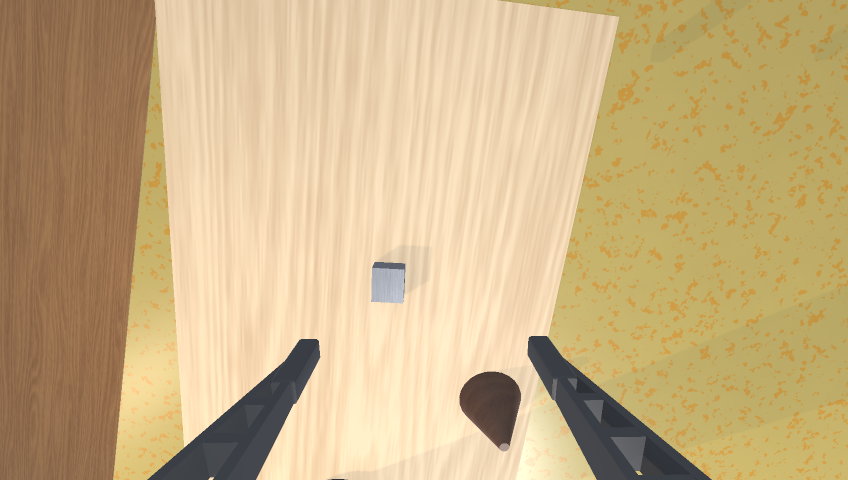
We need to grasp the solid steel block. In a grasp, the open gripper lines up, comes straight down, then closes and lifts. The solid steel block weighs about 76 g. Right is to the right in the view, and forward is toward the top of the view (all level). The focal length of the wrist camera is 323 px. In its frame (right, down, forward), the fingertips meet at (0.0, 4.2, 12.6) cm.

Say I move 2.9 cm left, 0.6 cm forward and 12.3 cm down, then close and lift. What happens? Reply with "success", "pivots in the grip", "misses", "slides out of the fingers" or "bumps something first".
misses

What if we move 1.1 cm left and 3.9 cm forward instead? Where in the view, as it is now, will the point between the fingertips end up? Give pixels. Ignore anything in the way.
(392, 250)

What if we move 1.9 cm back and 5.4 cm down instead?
(423, 324)

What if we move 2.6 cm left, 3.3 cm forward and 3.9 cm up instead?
(320, 314)

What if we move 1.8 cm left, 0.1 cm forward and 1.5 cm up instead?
(371, 368)
